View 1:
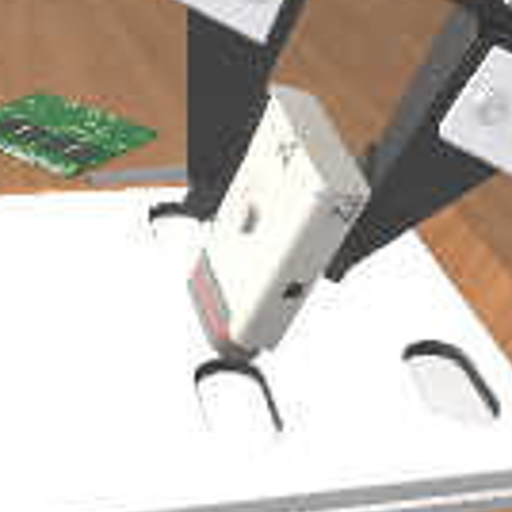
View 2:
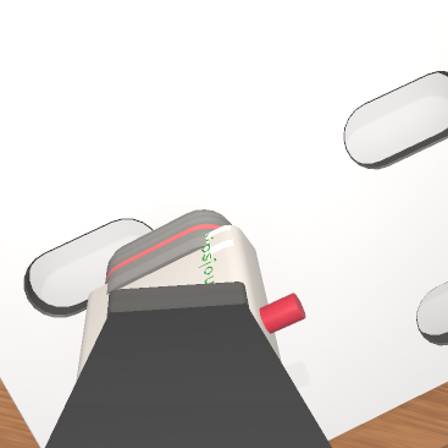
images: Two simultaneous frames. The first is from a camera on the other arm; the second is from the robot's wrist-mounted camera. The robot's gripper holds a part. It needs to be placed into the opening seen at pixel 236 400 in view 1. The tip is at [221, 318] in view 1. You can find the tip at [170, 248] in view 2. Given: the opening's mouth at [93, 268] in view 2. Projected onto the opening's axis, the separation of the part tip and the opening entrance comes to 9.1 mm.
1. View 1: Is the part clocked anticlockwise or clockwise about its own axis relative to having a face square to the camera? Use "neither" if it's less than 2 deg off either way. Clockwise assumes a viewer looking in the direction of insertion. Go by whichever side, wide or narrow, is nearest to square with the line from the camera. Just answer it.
Anticlockwise
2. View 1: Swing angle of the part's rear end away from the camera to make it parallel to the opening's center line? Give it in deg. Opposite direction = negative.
5.9
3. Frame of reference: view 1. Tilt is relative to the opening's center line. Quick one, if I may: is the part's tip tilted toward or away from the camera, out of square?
Away
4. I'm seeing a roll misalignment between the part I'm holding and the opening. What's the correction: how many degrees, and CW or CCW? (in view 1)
8.3° CW
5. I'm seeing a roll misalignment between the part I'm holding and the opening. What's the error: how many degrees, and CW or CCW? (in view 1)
8.3° CCW
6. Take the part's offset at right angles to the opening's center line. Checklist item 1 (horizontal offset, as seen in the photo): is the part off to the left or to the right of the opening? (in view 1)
Left
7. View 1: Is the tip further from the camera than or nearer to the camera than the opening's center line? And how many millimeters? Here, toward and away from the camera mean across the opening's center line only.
Further, 18.1 mm
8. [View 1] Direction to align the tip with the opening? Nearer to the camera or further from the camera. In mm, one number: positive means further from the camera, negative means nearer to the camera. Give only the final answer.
-18.1
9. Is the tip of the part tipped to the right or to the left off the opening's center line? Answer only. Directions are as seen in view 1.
Left
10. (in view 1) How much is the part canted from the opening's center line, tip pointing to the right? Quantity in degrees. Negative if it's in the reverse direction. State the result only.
-20.8
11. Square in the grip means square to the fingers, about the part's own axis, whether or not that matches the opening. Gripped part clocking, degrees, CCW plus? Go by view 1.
+29.9°
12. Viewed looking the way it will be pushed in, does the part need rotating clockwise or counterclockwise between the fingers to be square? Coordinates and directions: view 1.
clockwise
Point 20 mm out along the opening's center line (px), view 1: [240, 323]
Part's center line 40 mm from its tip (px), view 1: [298, 175]
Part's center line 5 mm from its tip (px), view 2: [170, 266]
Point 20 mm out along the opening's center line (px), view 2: [83, 313]
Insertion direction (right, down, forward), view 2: [-0.11, -0.13, 0.99]
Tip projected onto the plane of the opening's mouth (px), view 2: [168, 232]
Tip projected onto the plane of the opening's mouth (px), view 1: [220, 351]
